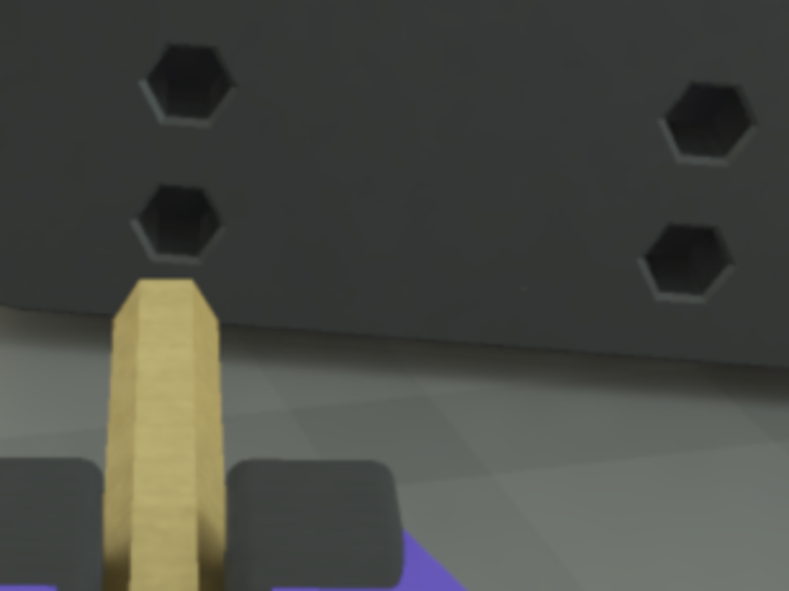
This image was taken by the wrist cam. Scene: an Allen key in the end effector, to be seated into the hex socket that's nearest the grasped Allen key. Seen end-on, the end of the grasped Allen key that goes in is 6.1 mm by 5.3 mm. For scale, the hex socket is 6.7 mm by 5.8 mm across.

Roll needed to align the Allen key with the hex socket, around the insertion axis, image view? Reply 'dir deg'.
cw 3

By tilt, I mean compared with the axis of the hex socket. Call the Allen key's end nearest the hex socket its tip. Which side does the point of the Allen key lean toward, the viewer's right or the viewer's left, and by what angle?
The viewer's left, 2°

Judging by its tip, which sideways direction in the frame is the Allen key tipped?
Left
